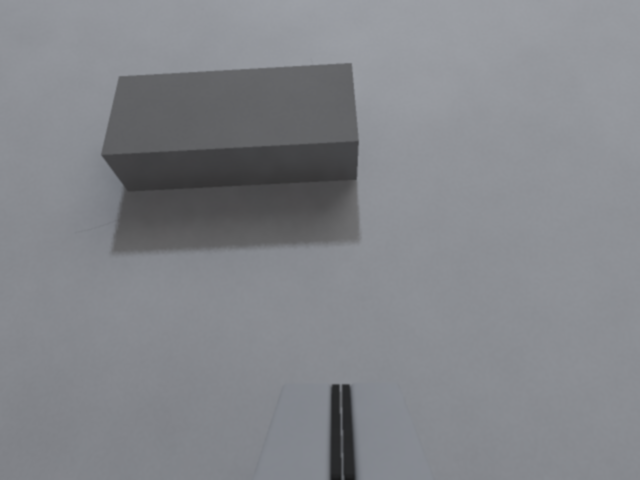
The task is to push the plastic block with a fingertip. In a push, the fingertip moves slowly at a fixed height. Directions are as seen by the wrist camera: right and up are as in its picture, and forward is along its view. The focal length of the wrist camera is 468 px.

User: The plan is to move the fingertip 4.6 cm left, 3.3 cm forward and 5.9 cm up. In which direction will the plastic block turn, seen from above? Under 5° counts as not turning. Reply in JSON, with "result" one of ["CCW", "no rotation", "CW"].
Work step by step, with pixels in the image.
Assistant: The push goes from [341, 437] to [150, 146].
In the image, it goes mostly up.
The center of mass is at [238, 128]. Projected to the push's height, it's at [237, 123].
The push's line passes left of the center of mass.
Pushing up, left of the center of mass, turns it clockwise.
Answer: {"result": "CW"}

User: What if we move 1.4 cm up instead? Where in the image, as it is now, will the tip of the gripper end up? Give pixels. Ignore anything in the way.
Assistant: [341, 357]

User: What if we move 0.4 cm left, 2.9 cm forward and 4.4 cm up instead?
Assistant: [319, 206]
